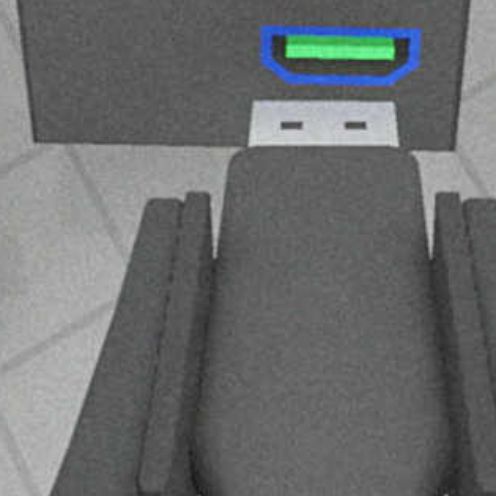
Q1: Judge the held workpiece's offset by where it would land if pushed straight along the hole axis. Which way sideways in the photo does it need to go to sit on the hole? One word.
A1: right
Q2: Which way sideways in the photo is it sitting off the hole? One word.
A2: left
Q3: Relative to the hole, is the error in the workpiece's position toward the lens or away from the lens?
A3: Away from the lens
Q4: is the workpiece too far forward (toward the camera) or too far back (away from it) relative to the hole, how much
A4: too far back, 3.7 mm
